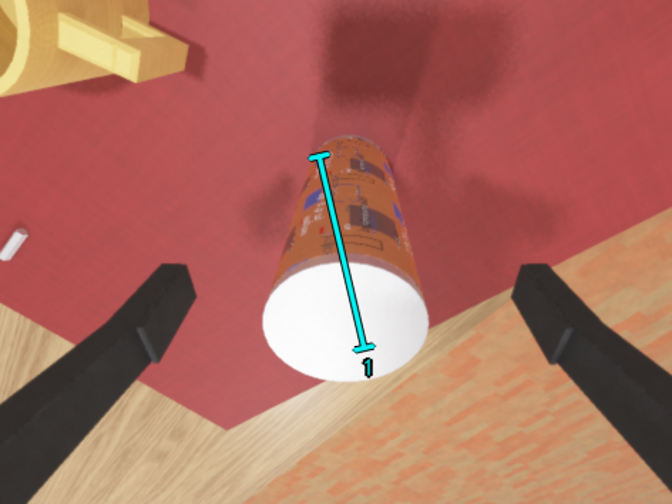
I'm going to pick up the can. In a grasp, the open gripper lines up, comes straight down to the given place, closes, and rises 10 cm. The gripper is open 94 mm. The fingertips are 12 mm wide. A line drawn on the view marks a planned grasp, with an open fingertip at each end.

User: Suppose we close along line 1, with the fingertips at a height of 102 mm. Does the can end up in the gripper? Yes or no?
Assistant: Yes
